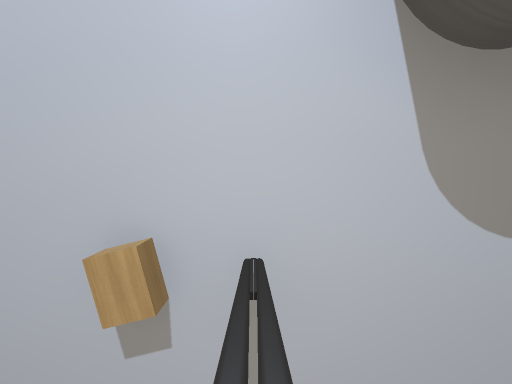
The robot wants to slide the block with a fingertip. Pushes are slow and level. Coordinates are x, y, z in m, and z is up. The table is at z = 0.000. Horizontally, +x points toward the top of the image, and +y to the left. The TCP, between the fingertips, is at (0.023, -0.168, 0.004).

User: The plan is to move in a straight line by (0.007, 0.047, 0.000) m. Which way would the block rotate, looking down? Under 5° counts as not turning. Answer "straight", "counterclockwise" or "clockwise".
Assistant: counterclockwise

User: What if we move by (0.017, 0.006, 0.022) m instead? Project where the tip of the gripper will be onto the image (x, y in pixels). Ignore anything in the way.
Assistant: (233, 232)

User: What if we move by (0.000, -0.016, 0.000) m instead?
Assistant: (291, 261)

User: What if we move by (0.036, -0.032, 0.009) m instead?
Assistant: (342, 172)

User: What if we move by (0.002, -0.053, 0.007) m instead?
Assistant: (394, 263)
